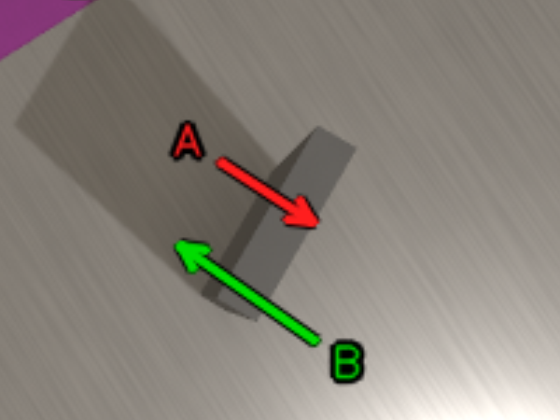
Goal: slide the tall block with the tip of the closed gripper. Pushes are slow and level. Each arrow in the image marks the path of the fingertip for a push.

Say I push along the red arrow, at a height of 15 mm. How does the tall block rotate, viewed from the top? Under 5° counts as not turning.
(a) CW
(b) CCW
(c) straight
a
